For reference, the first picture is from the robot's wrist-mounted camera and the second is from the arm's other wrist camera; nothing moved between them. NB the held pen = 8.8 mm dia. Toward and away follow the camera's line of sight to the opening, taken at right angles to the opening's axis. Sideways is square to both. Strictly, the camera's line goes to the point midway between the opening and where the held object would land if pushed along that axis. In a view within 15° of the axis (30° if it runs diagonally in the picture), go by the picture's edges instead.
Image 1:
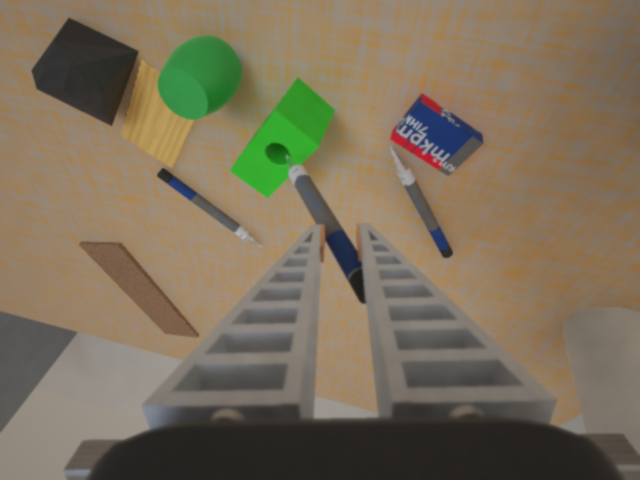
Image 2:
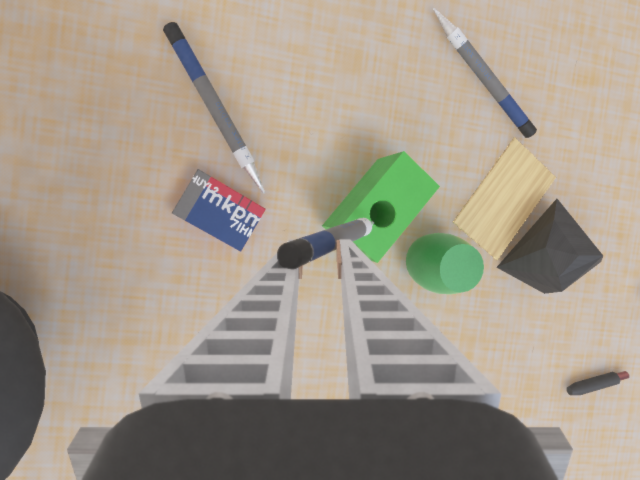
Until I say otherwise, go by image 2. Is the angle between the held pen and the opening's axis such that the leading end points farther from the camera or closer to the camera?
Farther

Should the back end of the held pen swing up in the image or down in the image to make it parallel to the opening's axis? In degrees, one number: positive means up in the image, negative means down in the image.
+6

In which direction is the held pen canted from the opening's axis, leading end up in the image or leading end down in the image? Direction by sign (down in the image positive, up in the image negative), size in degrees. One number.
-6

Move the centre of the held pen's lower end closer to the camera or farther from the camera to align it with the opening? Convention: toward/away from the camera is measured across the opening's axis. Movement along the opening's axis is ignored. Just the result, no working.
Farther

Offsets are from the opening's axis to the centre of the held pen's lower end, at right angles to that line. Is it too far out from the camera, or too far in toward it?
Too far in toward the camera, 7.7 mm.
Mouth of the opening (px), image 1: [277, 154]
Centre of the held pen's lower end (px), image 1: [286, 155]
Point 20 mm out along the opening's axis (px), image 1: [265, 176]
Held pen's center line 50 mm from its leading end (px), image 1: [317, 207]
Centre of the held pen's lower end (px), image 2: [372, 222]
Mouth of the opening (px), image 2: [383, 213]
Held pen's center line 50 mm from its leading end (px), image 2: [343, 234]
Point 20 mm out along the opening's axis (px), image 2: [397, 214]
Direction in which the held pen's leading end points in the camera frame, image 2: [0.36, -0.14, 0.92]
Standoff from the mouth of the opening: 6.4 mm
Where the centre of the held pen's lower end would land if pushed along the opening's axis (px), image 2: [368, 222]
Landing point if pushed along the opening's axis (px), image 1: [290, 149]
